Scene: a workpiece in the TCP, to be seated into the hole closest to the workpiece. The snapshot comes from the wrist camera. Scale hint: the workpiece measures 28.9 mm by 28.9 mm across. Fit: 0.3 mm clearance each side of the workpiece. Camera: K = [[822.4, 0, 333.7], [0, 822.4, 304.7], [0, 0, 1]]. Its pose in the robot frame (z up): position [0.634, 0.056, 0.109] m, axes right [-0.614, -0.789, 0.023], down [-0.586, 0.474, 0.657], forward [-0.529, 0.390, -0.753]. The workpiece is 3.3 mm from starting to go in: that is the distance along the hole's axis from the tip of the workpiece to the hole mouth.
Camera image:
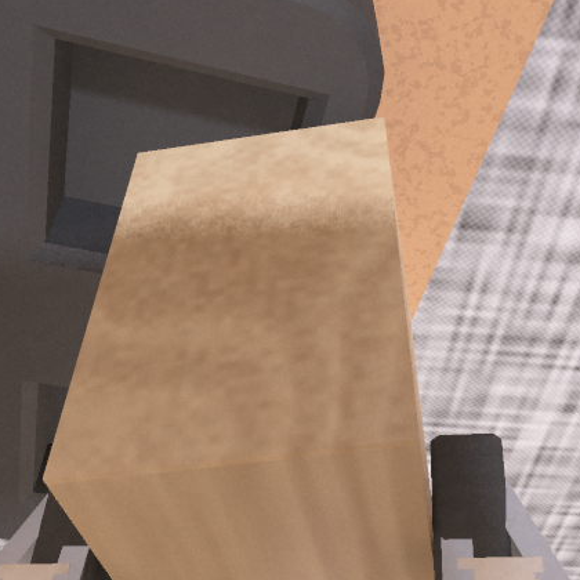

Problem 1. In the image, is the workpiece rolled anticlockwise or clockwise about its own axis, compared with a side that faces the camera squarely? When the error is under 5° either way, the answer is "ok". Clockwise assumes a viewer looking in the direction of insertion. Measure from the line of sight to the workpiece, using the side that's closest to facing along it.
Anticlockwise
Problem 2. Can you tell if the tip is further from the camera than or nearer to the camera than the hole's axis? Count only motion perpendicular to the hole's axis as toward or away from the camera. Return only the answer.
Further
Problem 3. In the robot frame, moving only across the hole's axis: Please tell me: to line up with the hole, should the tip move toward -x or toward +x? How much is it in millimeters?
13 mm +x
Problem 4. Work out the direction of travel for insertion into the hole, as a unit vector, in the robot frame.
[0.00, 0.00, -1.00]
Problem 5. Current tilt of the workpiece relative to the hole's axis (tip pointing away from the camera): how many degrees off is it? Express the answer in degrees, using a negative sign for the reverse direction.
-2
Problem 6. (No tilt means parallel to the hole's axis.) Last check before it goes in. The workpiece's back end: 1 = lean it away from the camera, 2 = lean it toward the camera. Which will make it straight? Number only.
2
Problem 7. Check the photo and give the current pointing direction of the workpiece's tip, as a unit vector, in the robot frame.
[0.02, -0.03, -1.00]
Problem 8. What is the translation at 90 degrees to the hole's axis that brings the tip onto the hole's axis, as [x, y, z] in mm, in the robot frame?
[13.1, 8.3, 0.0]
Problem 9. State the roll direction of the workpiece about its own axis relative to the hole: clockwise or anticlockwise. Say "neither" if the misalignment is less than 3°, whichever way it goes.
Anticlockwise
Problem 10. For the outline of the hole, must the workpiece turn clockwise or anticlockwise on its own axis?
Clockwise
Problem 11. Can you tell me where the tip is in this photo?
[284, 231]
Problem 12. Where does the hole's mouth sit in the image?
[166, 183]
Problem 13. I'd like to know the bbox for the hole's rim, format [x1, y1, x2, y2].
[41, 45, 309, 292]
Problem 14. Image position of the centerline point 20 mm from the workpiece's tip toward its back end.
[278, 344]
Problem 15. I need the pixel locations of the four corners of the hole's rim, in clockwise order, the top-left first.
[50, 45], [309, 106], [258, 292], [41, 251]
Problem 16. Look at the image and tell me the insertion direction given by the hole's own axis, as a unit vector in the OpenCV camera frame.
[-0.02, -0.66, 0.75]
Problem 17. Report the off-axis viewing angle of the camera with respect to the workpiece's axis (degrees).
38
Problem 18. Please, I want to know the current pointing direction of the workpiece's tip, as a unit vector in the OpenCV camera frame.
[-0.01, -0.69, 0.73]
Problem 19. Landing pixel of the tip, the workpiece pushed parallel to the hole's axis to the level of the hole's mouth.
[284, 216]
